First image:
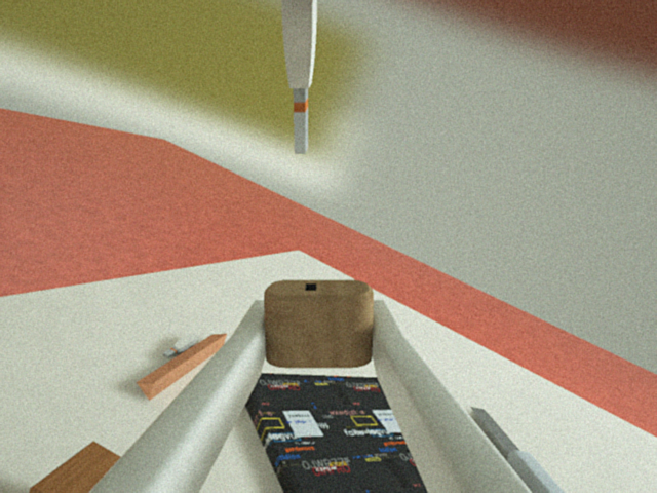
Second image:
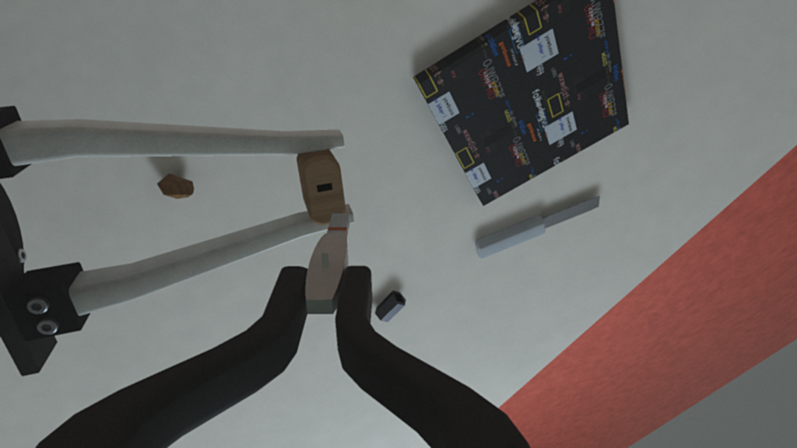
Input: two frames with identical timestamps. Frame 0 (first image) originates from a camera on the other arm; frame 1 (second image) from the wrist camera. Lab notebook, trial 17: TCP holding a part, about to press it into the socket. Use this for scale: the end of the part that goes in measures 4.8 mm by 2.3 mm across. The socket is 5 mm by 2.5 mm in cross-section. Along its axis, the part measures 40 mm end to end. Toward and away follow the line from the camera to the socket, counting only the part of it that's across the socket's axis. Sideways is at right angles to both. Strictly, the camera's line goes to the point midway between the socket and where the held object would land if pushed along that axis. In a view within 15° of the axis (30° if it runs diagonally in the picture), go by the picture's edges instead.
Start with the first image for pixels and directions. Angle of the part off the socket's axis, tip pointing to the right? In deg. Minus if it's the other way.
0

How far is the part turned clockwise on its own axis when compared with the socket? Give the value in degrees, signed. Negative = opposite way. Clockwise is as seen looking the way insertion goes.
4

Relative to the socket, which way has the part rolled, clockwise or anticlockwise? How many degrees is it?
Clockwise, 4°

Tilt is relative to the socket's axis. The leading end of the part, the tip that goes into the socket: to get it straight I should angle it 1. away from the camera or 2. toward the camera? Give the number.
2

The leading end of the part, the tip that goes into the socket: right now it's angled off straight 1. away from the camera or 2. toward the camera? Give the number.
1

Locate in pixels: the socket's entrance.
x=310, y=286

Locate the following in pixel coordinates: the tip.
x=301, y=150

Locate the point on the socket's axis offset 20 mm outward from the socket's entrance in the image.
x=310, y=195

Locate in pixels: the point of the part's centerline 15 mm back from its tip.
x=300, y=72

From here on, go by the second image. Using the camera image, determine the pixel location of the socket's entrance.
x=324, y=187

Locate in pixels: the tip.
x=341, y=216

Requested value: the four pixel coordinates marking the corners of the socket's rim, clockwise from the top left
x=316, y=185, x=331, y=182, x=332, y=189, x=317, y=192

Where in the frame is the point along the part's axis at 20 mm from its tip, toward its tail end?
x=332, y=254

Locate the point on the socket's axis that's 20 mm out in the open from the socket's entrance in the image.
x=335, y=210

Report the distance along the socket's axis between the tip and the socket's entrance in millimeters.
29.1 mm

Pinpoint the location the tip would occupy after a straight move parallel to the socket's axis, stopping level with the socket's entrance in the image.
x=324, y=182

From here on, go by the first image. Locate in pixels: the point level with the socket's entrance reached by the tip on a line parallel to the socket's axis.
x=303, y=286
